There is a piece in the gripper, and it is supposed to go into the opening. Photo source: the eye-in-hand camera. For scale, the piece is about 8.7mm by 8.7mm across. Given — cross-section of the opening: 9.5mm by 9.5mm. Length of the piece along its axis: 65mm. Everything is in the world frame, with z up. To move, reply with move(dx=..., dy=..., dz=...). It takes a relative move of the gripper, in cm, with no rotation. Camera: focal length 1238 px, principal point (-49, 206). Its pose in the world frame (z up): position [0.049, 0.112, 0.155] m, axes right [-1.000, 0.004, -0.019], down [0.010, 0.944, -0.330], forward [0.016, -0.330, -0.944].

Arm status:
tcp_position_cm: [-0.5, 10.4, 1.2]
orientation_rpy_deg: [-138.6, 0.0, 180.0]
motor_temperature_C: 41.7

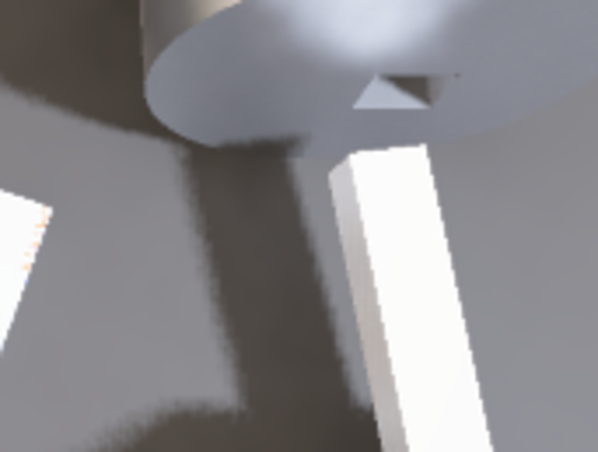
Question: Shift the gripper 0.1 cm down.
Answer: move(dx=0.0, dy=0.0, dz=-0.1)

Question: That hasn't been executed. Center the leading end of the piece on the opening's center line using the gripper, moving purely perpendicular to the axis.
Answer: move(dx=-0.3, dy=0.0, dz=0.4)
